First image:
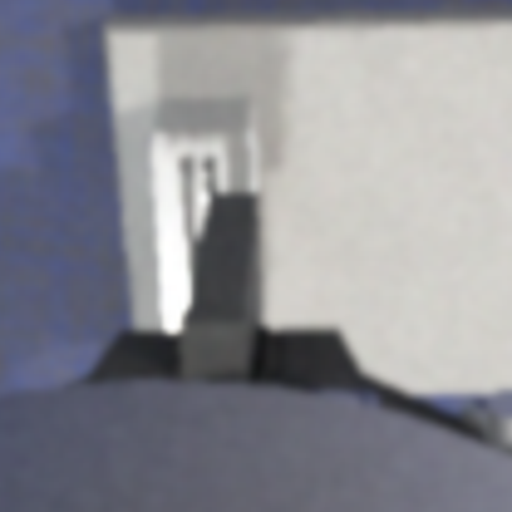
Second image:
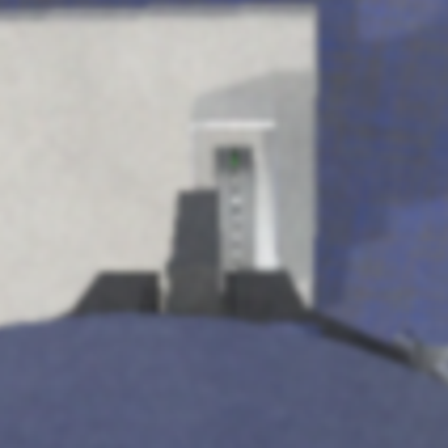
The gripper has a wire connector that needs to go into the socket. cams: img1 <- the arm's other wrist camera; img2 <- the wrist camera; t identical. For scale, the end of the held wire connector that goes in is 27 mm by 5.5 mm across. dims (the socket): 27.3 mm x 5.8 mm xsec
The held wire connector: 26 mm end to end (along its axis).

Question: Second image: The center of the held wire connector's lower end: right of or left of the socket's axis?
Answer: left

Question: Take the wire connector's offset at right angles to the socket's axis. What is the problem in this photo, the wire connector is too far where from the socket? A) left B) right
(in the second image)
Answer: A

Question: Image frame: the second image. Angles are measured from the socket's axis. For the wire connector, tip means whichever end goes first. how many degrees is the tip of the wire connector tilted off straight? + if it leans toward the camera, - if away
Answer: -5°

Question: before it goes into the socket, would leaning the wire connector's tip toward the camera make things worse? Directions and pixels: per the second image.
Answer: no

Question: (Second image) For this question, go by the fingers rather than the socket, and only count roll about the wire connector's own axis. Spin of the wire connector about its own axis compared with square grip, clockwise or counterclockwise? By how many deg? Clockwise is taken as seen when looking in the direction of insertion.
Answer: 0°

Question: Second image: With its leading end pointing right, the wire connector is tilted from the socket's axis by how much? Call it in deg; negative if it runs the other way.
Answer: -1

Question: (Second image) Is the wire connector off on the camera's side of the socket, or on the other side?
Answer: the other side

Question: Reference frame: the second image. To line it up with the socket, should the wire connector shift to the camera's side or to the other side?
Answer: the camera's side

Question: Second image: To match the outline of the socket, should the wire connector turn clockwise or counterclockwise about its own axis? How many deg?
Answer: 0°
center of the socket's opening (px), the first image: (207,258)
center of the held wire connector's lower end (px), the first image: (239,294)
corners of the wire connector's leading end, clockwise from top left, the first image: (208,190), (258,190), (267,386), (222,386)
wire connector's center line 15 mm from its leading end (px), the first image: (229,373)
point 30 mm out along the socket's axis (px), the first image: (187,392)
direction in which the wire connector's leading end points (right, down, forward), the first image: [0.04, -0.56, 0.83]
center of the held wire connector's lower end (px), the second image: (202,280)
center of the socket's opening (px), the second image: (236,231)
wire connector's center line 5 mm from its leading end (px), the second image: (201,296)
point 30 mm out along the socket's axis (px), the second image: (232,350)
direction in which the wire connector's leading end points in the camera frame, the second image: [-0.01, -0.41, 0.91]
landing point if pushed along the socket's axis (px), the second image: (205,239)
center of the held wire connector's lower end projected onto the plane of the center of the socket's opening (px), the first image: (243,249)

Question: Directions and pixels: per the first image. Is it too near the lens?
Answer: Yes

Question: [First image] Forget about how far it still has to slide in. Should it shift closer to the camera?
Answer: No

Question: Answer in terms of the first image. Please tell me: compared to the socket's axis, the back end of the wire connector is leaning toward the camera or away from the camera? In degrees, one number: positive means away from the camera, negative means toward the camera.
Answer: +5

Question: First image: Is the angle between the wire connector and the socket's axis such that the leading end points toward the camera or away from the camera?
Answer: toward
